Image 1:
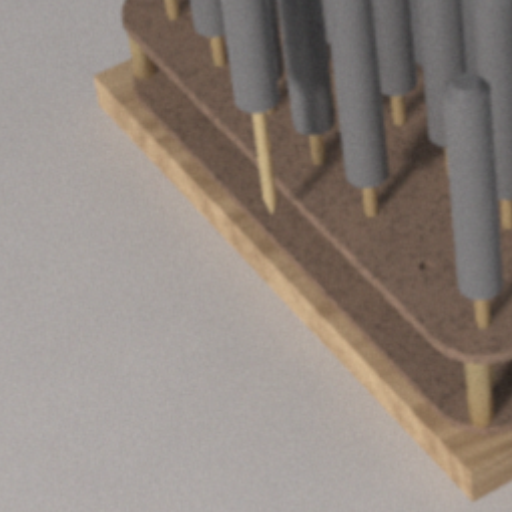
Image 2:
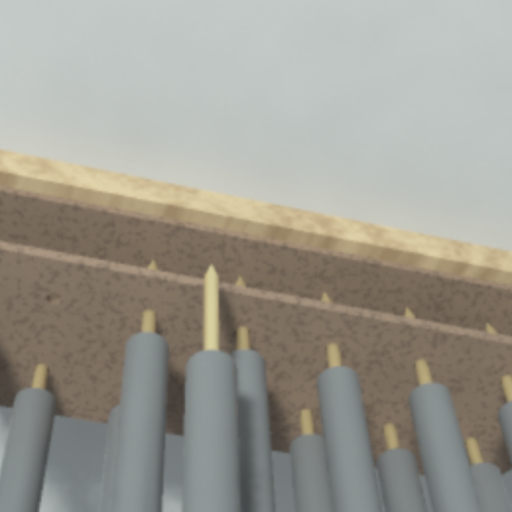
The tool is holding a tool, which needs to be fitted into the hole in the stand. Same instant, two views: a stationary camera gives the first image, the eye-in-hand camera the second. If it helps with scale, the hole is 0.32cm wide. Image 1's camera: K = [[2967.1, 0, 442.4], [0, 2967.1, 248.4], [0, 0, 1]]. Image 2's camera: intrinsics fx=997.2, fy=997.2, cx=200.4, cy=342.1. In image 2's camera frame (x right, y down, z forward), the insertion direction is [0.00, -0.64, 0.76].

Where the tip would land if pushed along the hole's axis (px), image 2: (211,256)

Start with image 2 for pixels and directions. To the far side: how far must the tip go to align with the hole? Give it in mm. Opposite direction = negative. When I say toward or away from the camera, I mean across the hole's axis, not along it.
15.0

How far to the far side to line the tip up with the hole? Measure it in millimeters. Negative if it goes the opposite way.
15.0

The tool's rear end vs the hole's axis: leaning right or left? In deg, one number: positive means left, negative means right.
0
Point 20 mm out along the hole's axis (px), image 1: (419,193)
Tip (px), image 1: (272,212)
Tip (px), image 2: (211,265)
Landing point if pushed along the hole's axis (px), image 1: (274,224)
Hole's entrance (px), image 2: (54,298)
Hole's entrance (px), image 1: (426,266)
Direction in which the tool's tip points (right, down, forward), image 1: [0.06, 0.72, 0.69]
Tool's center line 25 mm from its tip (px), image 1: (260,121)
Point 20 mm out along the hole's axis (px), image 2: (42,361)
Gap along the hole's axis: 3.3 mm
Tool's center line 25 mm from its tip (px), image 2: (211,346)

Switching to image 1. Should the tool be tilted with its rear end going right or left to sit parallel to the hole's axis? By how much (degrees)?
0°
